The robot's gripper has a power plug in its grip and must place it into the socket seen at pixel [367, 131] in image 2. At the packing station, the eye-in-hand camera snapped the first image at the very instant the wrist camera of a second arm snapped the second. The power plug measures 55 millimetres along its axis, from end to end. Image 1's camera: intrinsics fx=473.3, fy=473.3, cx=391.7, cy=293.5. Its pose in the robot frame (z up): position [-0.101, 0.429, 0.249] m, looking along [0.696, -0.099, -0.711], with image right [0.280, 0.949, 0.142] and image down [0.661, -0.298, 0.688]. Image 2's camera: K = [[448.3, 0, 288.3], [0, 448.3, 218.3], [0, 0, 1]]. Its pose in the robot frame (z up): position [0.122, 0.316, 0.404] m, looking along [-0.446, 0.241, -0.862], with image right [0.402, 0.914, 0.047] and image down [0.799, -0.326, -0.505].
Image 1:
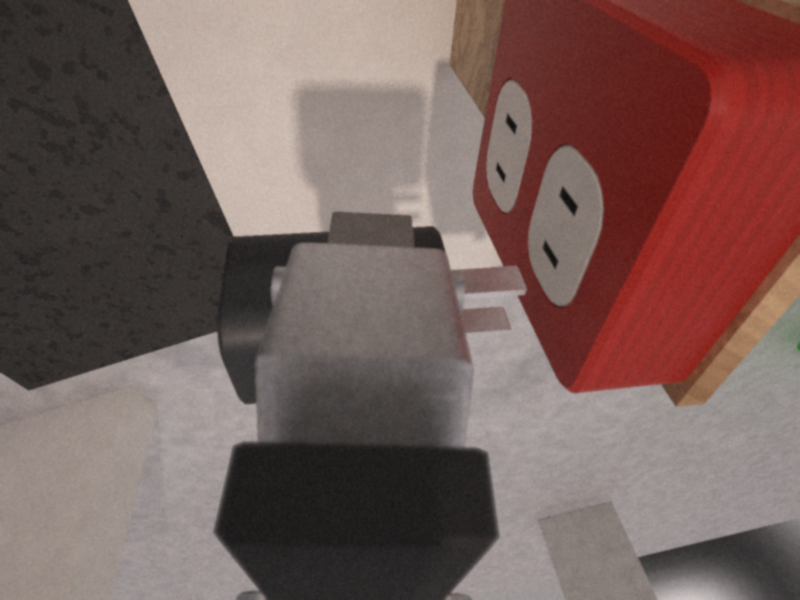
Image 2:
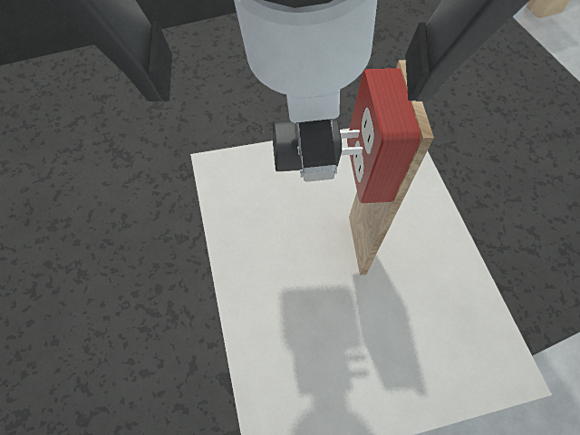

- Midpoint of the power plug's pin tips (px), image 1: [514, 300]
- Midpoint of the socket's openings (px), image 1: [558, 228]
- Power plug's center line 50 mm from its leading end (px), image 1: [264, 318]
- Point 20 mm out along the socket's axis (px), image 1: [458, 234]
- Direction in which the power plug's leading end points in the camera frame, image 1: [0.99, -0.07, 0.11]
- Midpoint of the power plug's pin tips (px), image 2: [360, 142]
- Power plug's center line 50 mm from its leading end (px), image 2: [282, 146]
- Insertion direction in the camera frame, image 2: [0.99, -0.06, 0.09]
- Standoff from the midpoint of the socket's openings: 7.9 mm
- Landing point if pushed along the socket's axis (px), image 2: [372, 141]
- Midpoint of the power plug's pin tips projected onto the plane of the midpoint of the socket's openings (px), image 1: [550, 297]
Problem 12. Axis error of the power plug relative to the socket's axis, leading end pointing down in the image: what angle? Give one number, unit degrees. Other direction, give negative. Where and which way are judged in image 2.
-1
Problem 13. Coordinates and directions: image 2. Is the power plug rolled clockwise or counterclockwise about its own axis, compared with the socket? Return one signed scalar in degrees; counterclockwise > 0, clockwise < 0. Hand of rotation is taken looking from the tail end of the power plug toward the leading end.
-6
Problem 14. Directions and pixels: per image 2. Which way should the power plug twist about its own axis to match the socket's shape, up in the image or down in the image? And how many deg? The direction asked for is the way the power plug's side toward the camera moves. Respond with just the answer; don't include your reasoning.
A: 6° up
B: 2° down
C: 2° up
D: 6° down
A
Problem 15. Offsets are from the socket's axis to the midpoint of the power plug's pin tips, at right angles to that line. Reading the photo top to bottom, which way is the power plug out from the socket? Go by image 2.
Toward the bottom
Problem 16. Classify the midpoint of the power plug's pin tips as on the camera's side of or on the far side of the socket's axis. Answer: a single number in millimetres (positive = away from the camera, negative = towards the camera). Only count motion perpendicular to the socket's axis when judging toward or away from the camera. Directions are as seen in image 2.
-12.9
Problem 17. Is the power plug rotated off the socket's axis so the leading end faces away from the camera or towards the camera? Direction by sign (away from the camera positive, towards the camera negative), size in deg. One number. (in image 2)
0
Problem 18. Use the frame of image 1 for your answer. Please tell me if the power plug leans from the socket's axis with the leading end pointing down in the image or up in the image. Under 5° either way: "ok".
ok
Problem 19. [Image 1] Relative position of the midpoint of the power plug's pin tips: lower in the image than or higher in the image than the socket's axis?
Lower
